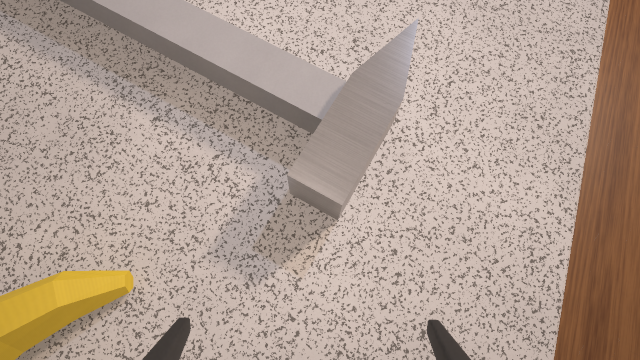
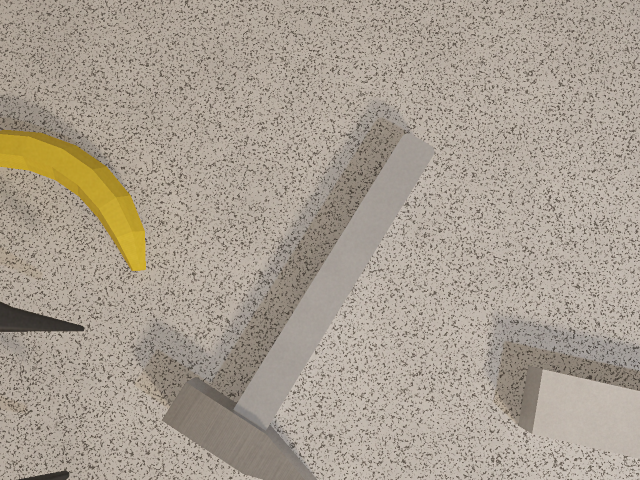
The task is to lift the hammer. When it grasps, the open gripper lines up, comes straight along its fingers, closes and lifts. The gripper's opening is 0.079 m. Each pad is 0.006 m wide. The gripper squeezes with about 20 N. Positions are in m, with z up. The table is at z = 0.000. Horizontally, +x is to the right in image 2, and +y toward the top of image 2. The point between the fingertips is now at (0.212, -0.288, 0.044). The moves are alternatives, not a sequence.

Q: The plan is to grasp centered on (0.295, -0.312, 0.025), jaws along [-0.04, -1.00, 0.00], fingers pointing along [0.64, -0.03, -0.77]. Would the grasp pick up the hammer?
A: No.

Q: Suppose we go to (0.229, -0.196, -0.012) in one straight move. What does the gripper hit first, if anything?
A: The banana

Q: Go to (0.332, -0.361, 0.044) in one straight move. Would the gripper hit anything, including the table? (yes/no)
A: no

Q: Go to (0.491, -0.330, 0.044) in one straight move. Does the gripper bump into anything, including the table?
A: No.

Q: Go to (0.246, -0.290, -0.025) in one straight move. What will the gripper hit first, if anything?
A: The table
